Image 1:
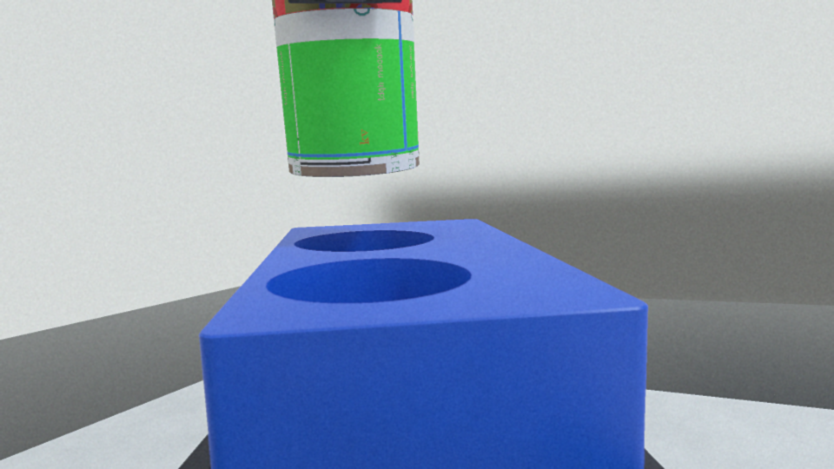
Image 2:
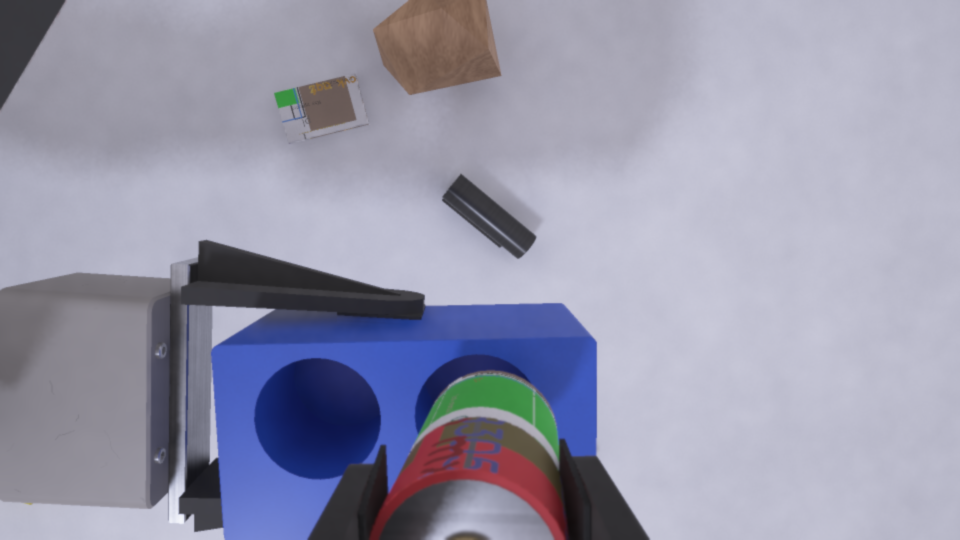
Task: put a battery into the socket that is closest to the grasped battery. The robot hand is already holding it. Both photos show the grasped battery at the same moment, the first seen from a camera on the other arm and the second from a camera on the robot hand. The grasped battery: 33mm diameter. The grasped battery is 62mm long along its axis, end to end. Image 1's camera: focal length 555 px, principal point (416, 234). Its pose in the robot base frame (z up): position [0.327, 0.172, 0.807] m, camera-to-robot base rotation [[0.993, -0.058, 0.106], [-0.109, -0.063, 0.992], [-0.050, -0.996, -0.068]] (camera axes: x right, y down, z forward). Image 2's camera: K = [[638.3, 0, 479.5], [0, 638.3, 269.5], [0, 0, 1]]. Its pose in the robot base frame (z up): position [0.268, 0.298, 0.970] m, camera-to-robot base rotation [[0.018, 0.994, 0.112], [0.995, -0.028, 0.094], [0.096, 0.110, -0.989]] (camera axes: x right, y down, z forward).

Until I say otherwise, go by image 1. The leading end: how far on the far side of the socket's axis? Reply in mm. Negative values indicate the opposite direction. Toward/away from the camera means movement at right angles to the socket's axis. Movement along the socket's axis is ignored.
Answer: 3.3
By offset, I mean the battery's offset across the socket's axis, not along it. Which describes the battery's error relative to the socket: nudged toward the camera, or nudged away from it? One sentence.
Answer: It's nudged away from the camera.
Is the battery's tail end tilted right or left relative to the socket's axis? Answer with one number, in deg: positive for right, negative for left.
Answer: -1.3
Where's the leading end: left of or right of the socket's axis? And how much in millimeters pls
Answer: 1.6 mm left
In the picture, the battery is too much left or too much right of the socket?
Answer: Too much left
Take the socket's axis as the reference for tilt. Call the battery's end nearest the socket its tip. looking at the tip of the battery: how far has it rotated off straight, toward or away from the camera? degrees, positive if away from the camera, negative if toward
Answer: +6.1°
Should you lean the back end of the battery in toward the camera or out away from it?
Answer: away
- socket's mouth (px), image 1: (365, 239)
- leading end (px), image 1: (355, 168)
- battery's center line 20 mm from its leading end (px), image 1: (349, 87)
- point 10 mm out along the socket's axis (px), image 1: (363, 200)
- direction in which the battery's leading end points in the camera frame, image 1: [0.04, 0.97, 0.25]
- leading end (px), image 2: (491, 433)
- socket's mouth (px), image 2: (477, 415)
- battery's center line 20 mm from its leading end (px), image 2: (486, 465)
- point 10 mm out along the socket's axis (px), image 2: (478, 428)
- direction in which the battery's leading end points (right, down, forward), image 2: [0.08, -0.10, 0.99]
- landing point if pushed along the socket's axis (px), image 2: (489, 409)
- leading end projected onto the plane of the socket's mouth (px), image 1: (358, 238)
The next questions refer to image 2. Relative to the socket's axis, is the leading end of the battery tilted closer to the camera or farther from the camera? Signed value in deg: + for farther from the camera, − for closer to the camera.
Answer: 1.7
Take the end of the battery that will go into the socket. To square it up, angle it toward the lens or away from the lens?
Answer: Toward the lens
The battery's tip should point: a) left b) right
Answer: a
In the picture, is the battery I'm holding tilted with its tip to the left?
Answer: No
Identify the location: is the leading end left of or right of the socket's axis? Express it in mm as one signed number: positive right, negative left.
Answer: 3.4
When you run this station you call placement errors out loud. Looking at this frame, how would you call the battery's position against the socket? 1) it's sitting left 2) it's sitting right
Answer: 2
